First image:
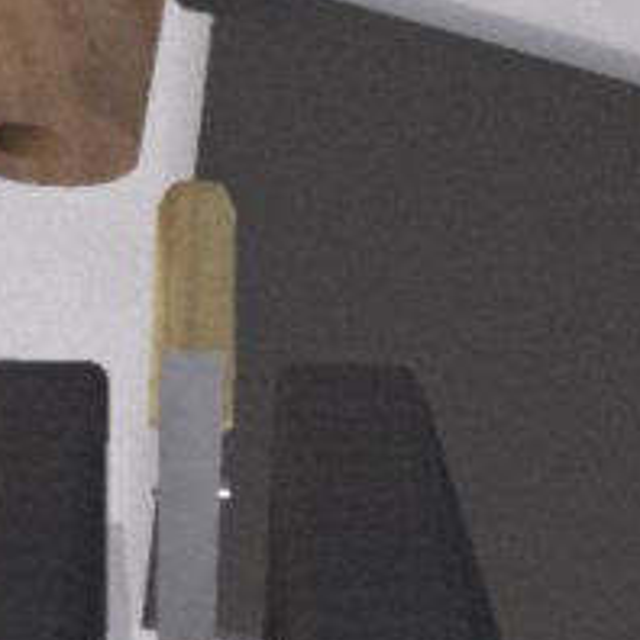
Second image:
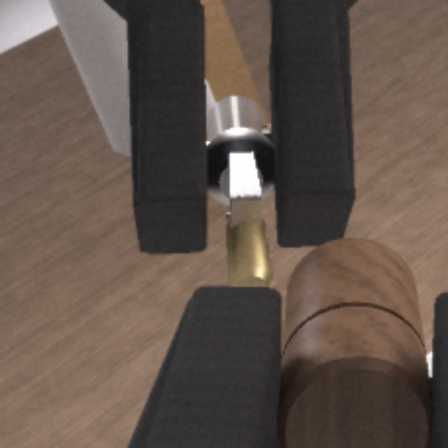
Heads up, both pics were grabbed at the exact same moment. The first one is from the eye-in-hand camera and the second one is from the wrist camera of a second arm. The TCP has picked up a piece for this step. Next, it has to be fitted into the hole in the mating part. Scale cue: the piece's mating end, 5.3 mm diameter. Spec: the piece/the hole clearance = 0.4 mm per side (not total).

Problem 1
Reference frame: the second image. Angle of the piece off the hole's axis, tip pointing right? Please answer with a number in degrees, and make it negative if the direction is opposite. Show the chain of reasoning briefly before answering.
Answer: Tip at (251, 290)
50 mm back along its center line: (236, 133)
If it were straight, that would be at (273, 128)
The difference has a component of 36.4 px left
At about 6.2 px/mm, that's 36.4 / 6.2 = 5.9 mm
Its back end leans asin(5.9 / 50) = 7° that way, so its tip points right
=> 7
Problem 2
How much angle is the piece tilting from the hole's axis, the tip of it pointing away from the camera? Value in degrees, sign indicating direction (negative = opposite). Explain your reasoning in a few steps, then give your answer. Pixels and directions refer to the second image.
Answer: Tip at (251, 290)
50 mm back along its center line: (236, 133)
If it were straight, that would be at (273, 128)
The difference has a component of 5.5 px farther from the camera
At about 5.75 px/mm, that's 5.5 / 5.75 = 1.0 mm
Its back end leans asin(1.0 / 50) = 1° that way, so its tip points closer to the camera
=> -1
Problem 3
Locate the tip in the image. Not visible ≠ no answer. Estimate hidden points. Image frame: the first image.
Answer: (195, 190)
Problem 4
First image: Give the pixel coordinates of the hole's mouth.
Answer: (28, 141)
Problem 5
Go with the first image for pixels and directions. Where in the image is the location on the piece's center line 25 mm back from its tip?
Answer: (187, 578)
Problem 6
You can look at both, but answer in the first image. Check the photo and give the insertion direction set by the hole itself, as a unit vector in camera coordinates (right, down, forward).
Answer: [0.12, -0.85, 0.51]
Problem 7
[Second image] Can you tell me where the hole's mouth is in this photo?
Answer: (351, 296)
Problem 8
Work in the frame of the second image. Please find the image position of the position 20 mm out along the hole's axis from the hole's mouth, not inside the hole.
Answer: (348, 217)
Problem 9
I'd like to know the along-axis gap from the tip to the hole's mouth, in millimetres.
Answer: 1.8 mm
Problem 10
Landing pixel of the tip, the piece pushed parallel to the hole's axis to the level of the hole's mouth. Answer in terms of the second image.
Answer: (250, 299)
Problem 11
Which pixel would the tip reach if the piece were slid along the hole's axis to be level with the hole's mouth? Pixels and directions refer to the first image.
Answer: (199, 165)
